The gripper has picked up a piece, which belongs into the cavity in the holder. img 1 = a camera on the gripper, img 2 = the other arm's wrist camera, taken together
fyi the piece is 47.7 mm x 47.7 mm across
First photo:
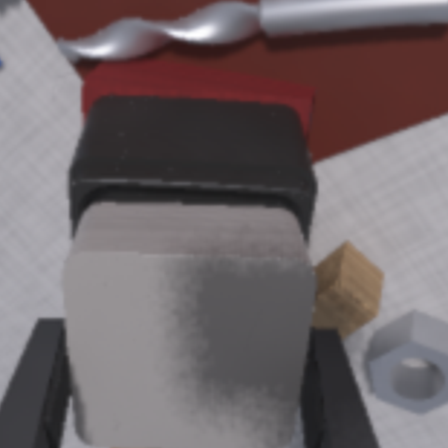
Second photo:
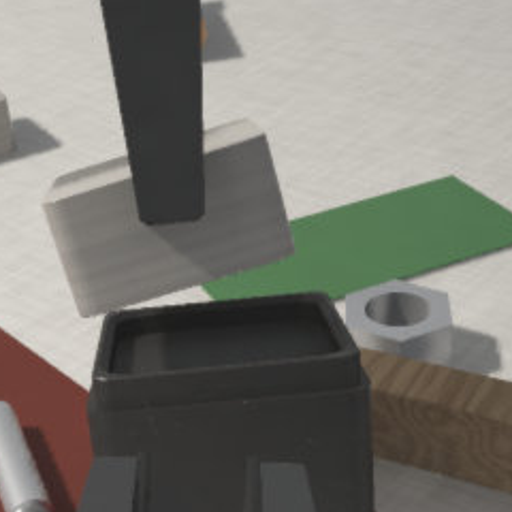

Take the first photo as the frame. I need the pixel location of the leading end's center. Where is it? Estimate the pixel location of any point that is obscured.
[187, 300]
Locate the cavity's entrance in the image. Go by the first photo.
[187, 280]
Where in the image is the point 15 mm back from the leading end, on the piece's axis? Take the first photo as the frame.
[187, 336]
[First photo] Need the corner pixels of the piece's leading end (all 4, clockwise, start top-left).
[80, 202], [301, 208], [279, 385], [89, 380]
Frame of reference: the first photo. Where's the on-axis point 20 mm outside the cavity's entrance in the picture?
[185, 334]
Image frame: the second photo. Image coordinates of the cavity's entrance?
[220, 330]
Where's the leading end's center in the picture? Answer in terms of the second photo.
[184, 265]
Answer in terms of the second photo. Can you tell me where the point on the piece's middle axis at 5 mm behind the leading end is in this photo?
[178, 244]
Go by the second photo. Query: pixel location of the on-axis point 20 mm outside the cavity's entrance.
[212, 244]
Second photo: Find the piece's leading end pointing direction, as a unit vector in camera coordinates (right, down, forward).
[0.28, 0.89, 0.36]
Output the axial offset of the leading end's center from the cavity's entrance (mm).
16
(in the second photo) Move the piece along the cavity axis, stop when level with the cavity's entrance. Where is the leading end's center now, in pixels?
[191, 332]
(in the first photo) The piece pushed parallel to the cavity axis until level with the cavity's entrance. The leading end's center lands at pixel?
[189, 258]
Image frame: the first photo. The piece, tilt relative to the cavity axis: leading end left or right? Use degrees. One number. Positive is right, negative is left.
-1
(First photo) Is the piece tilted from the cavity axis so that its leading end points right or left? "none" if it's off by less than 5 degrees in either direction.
none
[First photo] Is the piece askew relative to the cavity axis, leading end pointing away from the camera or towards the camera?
Away
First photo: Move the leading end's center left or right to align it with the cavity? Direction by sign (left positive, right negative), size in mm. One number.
0
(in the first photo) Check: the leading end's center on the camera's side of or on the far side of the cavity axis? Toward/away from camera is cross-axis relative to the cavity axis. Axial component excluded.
Camera's side
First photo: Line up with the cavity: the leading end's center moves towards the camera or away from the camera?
Away
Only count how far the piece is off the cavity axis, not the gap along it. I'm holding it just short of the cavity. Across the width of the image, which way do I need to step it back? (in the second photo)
To the right.
